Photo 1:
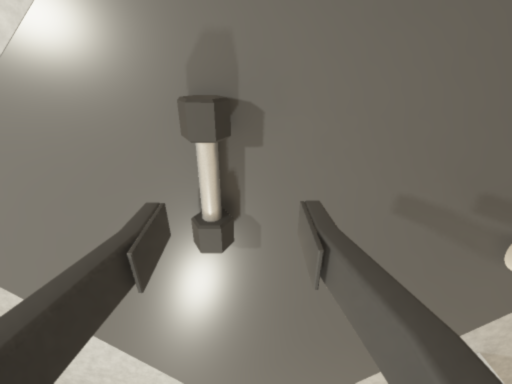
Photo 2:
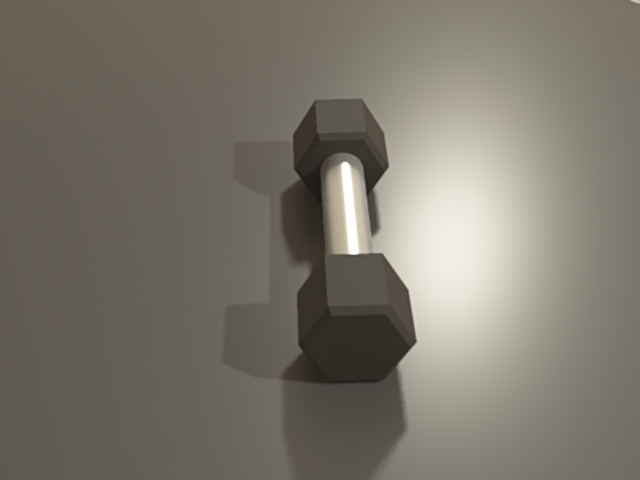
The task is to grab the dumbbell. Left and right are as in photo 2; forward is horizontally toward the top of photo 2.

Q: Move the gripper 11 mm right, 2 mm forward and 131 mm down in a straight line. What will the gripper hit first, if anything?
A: Nothing
